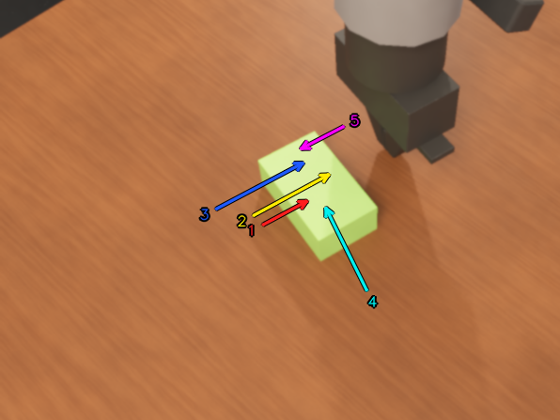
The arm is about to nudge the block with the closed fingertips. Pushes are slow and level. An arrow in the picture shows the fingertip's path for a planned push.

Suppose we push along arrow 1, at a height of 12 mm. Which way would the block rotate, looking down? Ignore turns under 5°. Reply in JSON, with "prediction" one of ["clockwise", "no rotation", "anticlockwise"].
{"prediction": "no rotation"}
